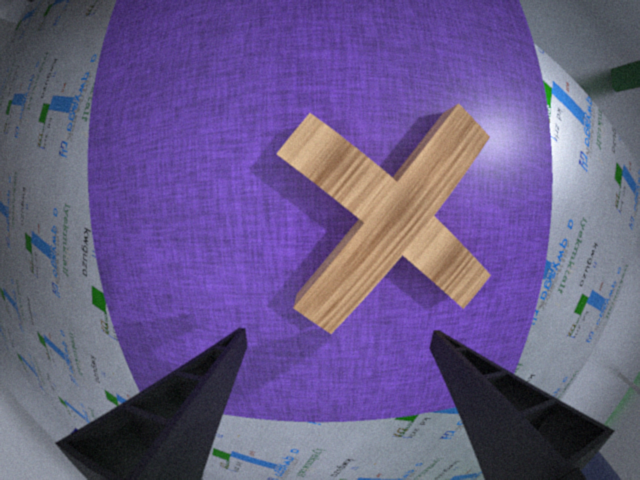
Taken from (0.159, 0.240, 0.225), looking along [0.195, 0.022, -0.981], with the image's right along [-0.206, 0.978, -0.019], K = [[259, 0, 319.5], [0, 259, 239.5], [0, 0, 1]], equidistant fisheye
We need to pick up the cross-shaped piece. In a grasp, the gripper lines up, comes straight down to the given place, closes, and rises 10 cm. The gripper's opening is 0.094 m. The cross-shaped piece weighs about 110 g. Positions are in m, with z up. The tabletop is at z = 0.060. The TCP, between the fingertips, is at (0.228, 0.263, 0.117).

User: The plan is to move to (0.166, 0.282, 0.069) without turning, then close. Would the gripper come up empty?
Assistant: No

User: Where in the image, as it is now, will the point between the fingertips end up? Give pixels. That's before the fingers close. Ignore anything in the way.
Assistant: (390, 215)

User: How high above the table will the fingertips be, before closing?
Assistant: 0.009 m

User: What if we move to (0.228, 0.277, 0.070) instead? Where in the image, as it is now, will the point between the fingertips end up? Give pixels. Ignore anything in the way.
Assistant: (358, 306)

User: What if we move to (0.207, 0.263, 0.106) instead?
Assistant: (350, 294)

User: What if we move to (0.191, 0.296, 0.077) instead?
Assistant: (403, 261)

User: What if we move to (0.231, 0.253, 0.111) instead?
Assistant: (321, 336)
